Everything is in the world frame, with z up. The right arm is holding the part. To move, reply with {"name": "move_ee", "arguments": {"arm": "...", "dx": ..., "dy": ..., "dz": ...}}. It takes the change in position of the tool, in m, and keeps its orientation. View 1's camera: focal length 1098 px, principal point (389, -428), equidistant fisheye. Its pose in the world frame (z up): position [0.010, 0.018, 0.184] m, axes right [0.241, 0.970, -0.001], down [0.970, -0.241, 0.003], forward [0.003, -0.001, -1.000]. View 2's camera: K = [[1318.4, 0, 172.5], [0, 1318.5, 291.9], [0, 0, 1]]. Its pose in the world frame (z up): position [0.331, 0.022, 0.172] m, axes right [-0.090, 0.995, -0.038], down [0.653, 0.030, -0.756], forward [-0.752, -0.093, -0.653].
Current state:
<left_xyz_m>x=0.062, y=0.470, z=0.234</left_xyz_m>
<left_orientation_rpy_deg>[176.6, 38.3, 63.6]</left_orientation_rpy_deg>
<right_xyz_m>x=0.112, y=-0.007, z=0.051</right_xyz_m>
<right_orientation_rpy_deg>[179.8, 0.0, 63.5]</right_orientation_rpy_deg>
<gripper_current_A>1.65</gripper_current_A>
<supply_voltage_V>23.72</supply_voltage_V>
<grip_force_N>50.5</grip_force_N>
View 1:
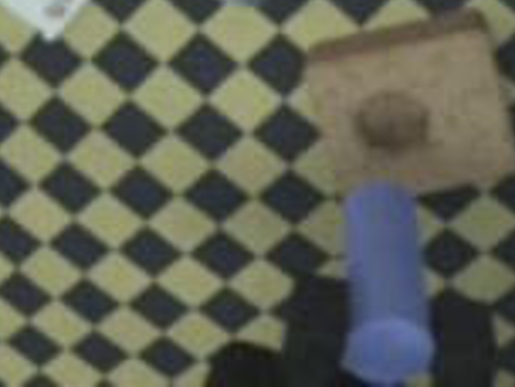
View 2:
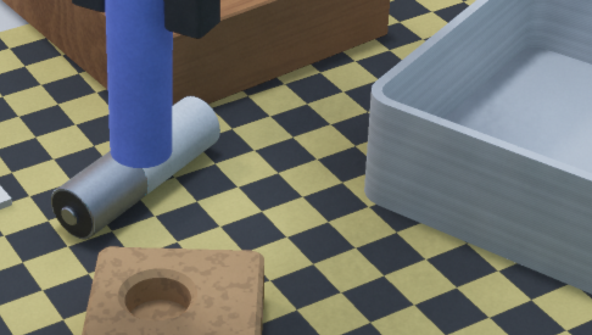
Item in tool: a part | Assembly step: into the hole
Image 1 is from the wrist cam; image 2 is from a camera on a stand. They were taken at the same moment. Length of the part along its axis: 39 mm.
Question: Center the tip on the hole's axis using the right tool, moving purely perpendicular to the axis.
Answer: {"name": "move_ee", "arguments": {"arm": "right", "dx": 0.003, "dy": 0.002, "dz": 0.000}}

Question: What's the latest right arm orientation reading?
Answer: [179.8, 0.0, 63.5]

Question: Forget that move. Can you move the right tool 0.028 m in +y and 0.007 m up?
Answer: {"name": "move_ee", "arguments": {"arm": "right", "dx": 0.000, "dy": 0.028, "dz": 0.007}}
